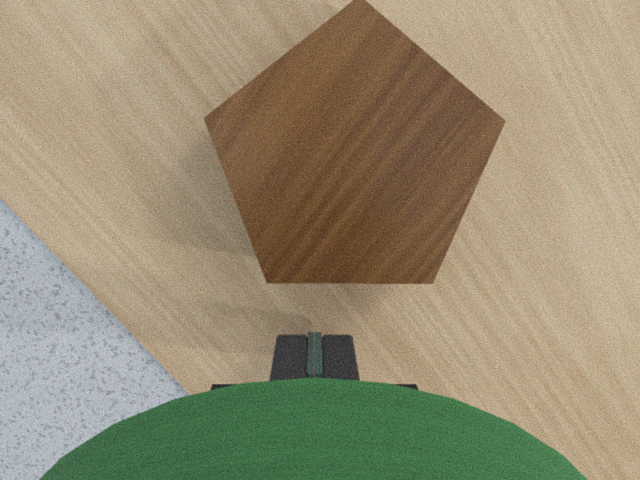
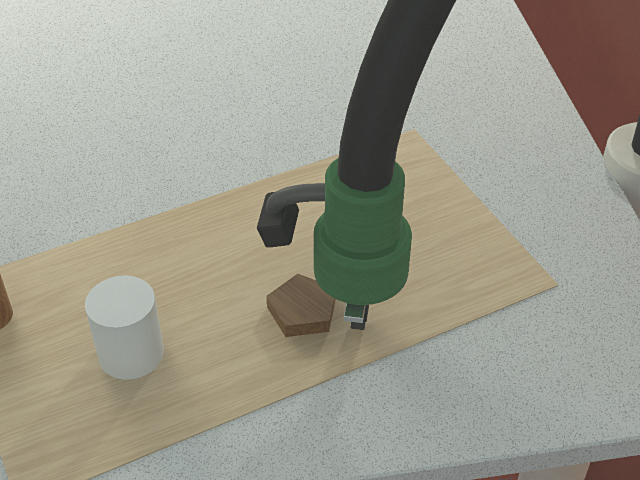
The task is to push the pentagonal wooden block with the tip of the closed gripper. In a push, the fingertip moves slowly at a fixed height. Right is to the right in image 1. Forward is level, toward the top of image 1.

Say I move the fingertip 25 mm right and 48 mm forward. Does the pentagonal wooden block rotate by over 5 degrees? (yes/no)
yes
